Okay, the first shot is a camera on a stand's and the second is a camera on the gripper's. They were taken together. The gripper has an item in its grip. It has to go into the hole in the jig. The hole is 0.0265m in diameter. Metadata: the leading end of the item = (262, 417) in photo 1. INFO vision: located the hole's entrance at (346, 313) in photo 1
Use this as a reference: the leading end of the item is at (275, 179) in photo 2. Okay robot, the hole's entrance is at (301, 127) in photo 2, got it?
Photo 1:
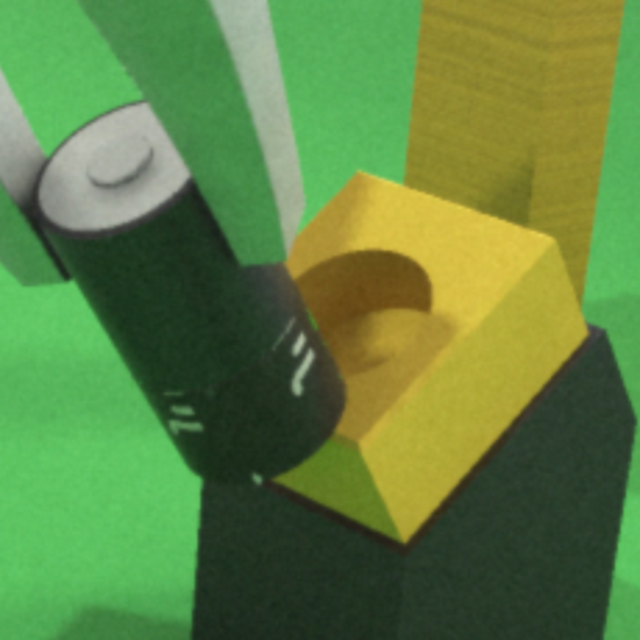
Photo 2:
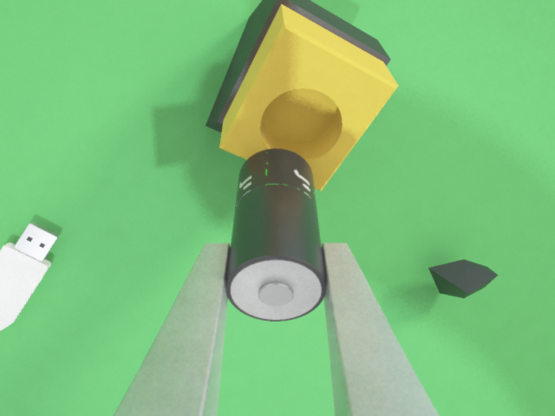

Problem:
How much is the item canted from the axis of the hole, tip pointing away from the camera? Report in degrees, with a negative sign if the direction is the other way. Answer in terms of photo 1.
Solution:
-1
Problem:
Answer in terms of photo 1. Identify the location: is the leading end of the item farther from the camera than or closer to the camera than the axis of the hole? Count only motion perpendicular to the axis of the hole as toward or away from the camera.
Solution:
Closer
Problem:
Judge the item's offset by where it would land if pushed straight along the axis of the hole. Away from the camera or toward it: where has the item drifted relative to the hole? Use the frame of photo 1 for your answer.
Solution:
Toward it
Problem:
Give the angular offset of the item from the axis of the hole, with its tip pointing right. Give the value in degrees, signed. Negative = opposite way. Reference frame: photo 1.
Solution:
1
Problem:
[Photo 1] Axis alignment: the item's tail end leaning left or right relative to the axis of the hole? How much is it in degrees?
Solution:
Left, 1°
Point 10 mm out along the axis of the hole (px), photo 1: (325, 266)
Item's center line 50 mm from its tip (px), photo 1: (121, 164)
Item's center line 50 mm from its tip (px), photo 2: (275, 291)
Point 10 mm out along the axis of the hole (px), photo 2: (303, 143)
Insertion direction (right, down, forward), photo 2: [-0.03, -0.62, 0.78]
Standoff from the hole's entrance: 0 mm
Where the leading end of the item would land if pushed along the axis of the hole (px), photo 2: (275, 179)
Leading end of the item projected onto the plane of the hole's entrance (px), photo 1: (263, 419)
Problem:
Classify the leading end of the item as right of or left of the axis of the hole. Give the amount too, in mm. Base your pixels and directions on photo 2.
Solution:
Left, 10 mm
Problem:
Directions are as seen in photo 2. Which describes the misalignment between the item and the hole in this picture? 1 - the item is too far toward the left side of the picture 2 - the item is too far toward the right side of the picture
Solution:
1
